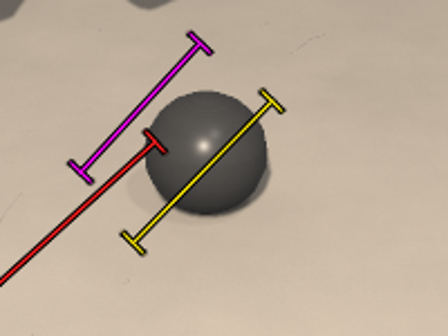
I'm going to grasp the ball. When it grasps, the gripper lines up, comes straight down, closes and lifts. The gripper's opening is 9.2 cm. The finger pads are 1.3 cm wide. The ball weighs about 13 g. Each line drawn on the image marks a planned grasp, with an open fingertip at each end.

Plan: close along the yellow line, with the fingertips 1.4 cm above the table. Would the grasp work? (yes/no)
yes
